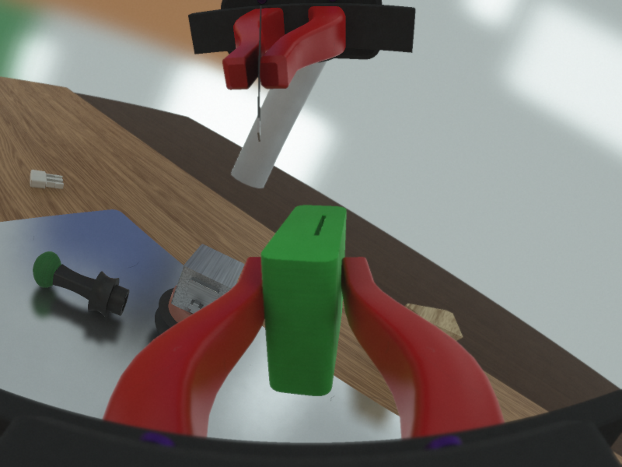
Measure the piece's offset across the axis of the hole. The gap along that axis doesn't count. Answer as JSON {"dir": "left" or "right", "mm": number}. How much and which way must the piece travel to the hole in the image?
{"dir": "right", "mm": 18.6}
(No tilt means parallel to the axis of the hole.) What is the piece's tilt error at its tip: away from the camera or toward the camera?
The tip is off by 9° toward the camera.
